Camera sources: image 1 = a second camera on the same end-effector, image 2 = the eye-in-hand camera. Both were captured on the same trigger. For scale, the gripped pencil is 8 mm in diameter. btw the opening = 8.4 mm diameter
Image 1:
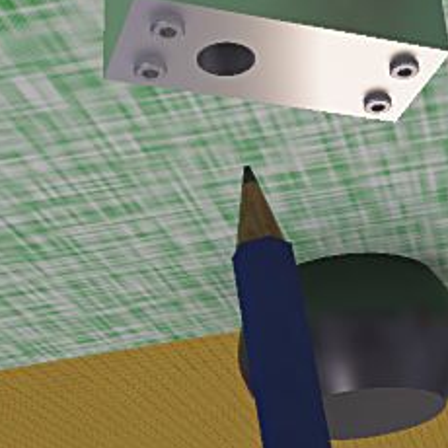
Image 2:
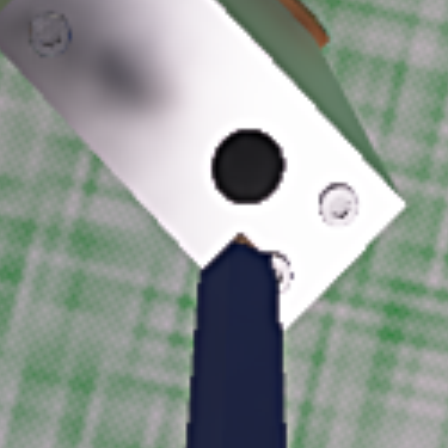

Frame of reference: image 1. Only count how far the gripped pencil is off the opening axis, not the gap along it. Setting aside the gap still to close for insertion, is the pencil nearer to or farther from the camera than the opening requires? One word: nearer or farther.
nearer
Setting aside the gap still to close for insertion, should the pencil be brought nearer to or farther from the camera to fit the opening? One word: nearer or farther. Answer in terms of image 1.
farther
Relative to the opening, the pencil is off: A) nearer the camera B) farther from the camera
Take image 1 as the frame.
A
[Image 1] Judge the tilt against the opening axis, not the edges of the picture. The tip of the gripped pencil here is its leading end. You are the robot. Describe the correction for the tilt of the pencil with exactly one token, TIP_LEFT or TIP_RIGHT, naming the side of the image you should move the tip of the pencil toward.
TIP_RIGHT
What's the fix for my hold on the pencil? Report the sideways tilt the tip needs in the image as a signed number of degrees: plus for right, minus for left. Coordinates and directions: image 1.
5°
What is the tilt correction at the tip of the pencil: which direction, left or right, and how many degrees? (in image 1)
Right, 5°
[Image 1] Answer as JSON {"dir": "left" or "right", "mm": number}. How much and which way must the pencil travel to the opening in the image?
{"dir": "left", "mm": 2.0}
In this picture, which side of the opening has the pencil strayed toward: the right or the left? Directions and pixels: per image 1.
It has strayed toward the right.
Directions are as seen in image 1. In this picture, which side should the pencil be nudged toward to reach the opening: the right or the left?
It should be nudged toward the left.
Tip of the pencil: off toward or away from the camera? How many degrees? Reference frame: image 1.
Away, 2°
